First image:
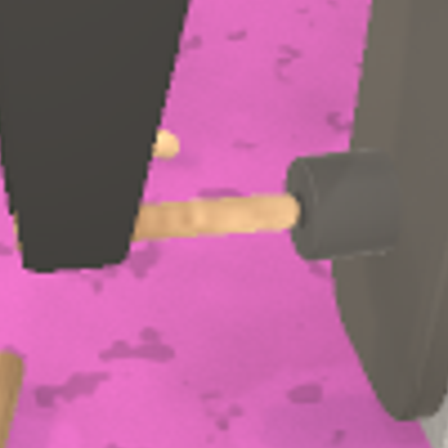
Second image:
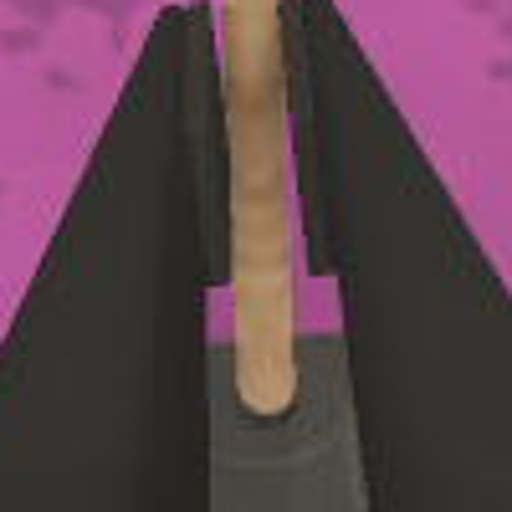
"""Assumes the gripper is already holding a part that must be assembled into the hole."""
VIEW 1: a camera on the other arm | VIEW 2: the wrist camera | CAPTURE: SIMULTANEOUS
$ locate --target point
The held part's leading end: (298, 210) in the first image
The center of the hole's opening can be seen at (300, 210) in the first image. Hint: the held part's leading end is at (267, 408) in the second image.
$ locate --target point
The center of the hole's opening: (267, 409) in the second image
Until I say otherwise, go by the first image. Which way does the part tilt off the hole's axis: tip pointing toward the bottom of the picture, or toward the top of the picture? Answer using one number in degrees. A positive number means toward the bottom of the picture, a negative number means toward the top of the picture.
+3.1
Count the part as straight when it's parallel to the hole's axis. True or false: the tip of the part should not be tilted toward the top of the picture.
False
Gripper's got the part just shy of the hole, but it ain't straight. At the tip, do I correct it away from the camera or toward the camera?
Away
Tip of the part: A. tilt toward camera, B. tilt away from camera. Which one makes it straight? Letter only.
B
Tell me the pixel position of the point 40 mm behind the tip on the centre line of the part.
(34, 230)
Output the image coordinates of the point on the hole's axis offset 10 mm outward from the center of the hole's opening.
(236, 218)
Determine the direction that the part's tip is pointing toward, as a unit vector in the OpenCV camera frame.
[0.99, -0.10, 0.13]
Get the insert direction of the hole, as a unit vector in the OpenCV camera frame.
[0.97, -0.16, 0.18]
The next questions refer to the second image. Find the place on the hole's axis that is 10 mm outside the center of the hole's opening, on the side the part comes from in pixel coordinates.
(254, 321)
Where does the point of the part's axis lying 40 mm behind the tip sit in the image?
(251, 28)
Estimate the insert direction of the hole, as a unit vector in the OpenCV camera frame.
[0.14, 0.94, 0.31]
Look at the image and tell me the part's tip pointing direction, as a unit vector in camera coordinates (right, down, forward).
[0.06, 0.95, 0.31]
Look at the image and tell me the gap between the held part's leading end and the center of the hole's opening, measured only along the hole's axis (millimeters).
0 mm
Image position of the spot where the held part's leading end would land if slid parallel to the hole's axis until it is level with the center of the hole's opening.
(267, 410)
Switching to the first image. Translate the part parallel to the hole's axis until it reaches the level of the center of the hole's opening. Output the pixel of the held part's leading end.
(300, 210)
